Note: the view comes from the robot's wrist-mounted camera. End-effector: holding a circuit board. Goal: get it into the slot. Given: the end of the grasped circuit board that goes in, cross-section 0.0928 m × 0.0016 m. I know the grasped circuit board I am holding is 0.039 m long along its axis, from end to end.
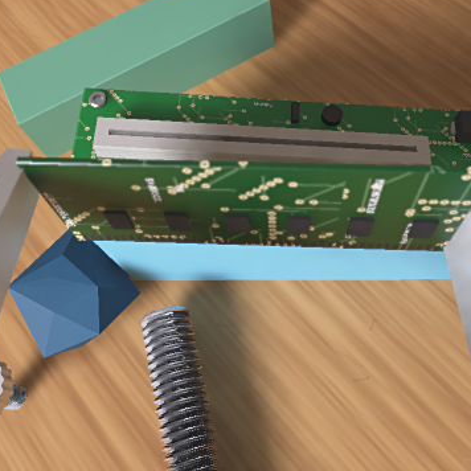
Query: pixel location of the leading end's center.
[256, 243]
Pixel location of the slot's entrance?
[264, 140]
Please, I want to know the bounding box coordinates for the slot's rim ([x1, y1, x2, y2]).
[115, 129, 410, 151]
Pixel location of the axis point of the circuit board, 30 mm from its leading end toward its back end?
[250, 186]
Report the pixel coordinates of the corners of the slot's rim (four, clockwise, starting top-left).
[115, 129], [410, 146], [410, 151], [115, 135]
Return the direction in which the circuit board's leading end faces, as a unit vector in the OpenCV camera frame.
[0.05, 0.48, 0.88]
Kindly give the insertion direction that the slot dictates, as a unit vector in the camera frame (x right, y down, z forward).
[-0.06, 0.42, 0.90]
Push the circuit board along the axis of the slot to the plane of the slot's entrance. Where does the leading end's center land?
[253, 256]
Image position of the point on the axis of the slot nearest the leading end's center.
[268, 120]
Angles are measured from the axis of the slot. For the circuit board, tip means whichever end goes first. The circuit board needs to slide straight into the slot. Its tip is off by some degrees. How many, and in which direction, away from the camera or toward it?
2 degrees, toward the camera.
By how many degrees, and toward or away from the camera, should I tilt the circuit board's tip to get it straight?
2 degrees, away from the camera.
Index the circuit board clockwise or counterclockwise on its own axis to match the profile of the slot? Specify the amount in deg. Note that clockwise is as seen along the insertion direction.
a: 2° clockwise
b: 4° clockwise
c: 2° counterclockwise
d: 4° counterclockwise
c
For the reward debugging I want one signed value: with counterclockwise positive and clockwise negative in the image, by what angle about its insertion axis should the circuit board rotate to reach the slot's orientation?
2°
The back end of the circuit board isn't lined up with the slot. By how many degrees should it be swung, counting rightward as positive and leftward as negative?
+7°
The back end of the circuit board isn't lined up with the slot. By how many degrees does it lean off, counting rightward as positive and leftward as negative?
-7°
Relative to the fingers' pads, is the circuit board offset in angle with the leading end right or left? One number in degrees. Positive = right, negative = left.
11
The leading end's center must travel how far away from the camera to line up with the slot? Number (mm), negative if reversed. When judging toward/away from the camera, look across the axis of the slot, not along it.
37
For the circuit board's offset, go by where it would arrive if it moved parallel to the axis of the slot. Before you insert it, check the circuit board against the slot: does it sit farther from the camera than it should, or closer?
Closer
